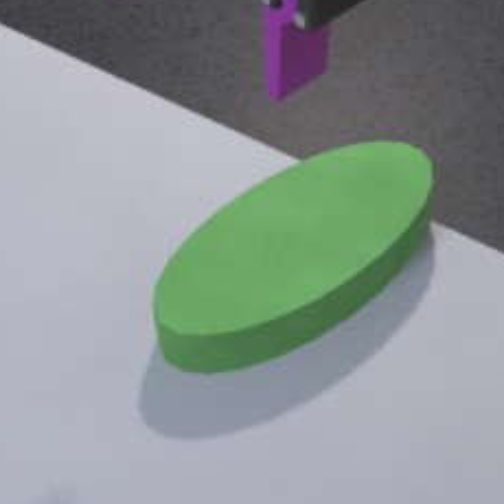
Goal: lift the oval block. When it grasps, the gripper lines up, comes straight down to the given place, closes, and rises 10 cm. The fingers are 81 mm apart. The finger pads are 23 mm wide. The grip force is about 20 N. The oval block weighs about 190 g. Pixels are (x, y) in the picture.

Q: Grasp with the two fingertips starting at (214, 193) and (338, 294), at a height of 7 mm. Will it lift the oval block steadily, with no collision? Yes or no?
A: No
